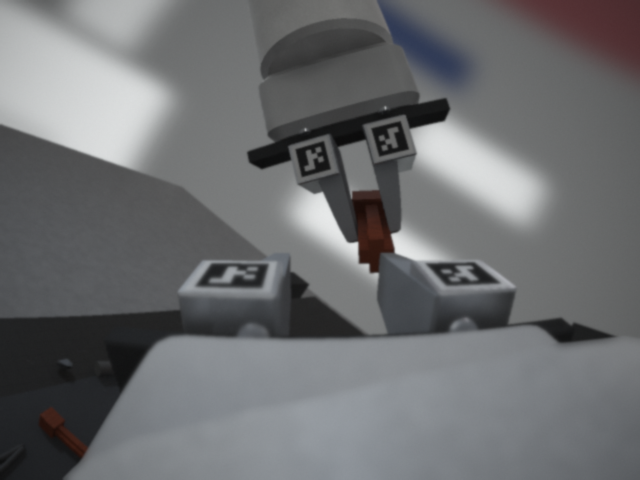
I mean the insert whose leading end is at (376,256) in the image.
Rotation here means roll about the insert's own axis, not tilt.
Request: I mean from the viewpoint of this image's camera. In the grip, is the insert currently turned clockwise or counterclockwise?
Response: clockwise

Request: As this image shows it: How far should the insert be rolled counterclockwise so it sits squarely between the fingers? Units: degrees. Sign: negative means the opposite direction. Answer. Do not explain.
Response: +12

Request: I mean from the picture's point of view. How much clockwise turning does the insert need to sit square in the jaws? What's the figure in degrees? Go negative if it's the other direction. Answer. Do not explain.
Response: -12
